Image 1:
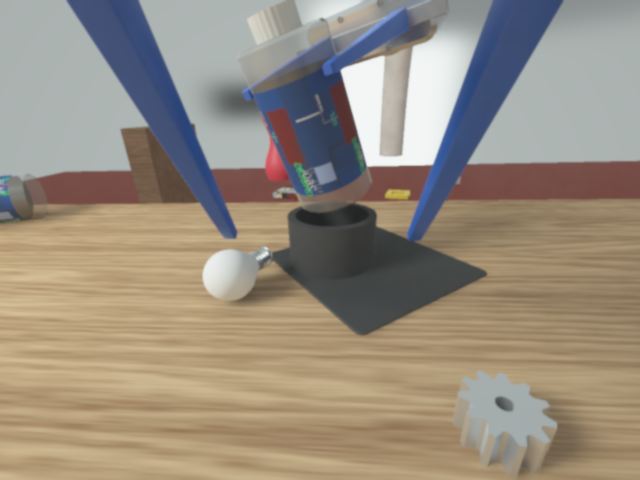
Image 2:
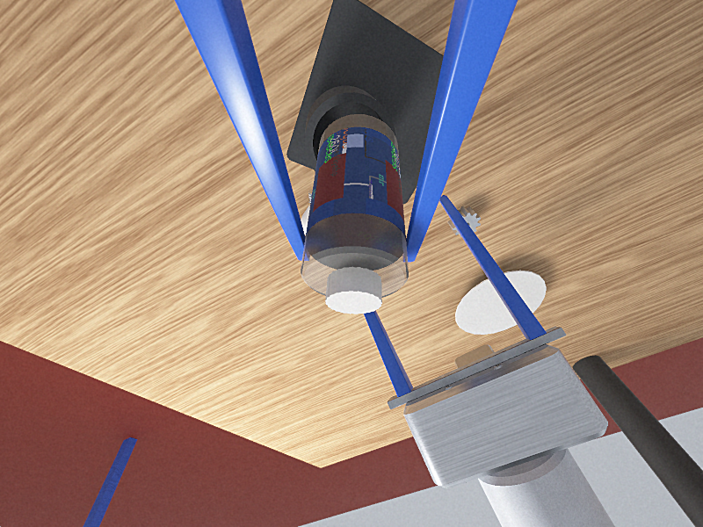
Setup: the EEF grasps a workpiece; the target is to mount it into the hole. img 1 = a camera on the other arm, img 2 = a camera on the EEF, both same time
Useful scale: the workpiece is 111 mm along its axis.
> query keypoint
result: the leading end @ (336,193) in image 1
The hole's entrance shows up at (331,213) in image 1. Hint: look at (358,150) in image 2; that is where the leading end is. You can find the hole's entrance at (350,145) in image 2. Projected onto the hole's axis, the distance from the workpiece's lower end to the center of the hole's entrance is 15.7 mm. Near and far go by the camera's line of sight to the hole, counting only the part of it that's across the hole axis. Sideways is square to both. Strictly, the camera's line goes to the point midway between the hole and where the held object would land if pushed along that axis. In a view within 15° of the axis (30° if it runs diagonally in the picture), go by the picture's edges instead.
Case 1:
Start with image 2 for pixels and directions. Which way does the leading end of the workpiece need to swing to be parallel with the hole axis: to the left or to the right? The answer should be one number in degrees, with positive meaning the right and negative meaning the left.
-15

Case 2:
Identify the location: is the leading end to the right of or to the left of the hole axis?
Right

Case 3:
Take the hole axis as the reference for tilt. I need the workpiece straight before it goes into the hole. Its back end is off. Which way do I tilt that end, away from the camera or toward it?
Toward the camera.

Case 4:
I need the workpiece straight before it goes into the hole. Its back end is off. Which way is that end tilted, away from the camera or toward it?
Away from the camera.
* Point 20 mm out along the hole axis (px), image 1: (331,187)
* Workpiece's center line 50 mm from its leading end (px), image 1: (311,125)
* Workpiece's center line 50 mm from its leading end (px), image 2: (356,205)
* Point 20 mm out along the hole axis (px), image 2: (354,153)
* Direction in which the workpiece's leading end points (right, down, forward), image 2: [0.03, -0.85, 0.53]
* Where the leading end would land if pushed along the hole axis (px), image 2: (355,143)
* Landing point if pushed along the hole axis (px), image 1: (336,214)

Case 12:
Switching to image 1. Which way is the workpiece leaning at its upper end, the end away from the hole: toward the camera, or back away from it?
Toward the camera

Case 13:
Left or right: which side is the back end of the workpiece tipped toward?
Left

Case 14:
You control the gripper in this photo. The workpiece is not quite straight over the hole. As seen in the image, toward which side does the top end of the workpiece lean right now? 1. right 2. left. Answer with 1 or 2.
2
